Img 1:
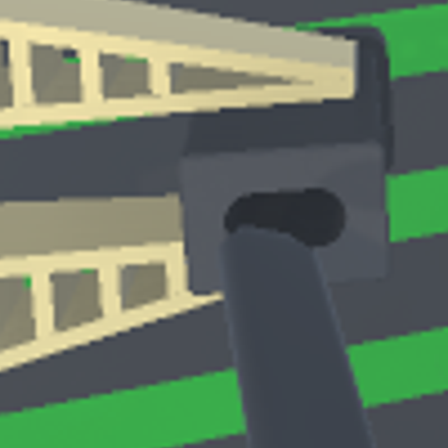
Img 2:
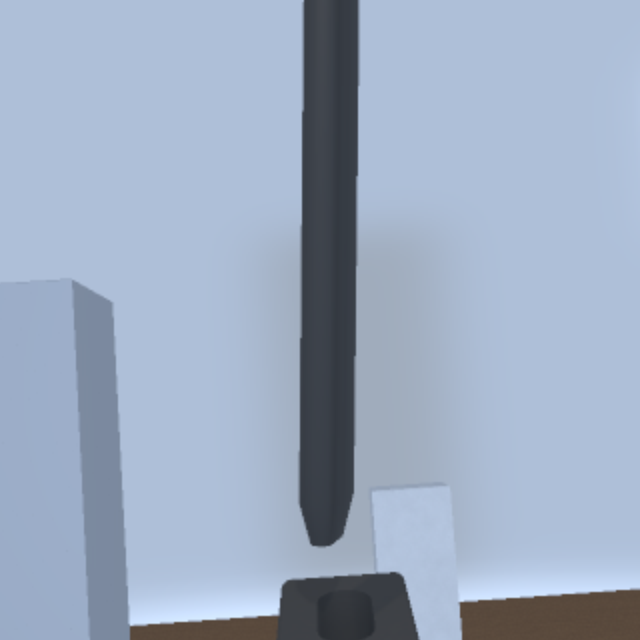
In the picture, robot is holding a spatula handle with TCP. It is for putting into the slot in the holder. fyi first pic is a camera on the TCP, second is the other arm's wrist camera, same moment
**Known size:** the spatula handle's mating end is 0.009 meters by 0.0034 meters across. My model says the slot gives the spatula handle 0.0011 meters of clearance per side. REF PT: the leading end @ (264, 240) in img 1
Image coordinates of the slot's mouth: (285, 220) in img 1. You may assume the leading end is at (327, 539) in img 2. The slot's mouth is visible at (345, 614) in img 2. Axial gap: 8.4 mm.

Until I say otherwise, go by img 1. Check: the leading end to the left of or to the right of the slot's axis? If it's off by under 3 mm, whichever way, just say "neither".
neither
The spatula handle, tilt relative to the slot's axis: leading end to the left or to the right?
Left
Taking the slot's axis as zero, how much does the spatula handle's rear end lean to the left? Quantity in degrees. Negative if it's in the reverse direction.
-7.8
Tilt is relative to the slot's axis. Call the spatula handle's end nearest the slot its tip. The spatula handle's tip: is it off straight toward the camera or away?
Toward, by 3.6°.
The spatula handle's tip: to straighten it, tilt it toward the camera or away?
Away, by 3.6°.
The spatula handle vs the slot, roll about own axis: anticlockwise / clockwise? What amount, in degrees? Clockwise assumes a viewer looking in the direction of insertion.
Clockwise, 18.8°
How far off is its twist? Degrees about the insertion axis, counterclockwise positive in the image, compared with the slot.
-18.8
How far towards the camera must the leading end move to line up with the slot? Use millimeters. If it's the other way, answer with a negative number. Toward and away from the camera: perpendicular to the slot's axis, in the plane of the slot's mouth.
-0.9
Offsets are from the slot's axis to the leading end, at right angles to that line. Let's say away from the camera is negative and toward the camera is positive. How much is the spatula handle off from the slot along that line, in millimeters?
+0.9 mm
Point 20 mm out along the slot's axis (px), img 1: (279, 302)
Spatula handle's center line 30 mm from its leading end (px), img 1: (304, 412)
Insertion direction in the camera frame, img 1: [-0.06, -0.14, 0.99]
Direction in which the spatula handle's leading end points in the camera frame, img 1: [-0.19, -0.21, 0.96]
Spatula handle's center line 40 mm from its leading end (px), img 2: (331, 112)
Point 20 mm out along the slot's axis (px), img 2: (330, 416)
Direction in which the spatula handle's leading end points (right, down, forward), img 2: [-0.01, 1.00, 0.03]
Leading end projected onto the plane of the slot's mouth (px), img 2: (333, 622)
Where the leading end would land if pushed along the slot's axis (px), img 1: (267, 209)
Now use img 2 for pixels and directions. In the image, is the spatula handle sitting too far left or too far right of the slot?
Left
